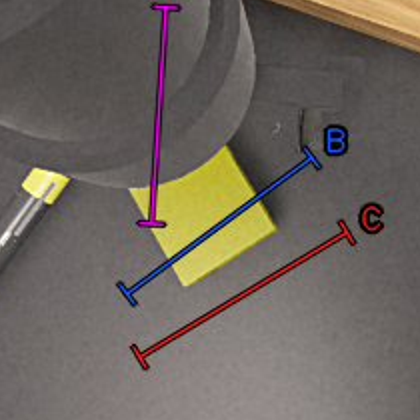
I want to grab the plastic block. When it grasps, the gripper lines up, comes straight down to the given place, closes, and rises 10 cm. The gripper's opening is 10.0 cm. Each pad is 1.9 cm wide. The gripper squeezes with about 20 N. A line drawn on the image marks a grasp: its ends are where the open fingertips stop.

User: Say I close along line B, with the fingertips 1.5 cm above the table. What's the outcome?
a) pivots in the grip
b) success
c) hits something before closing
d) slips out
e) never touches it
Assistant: b
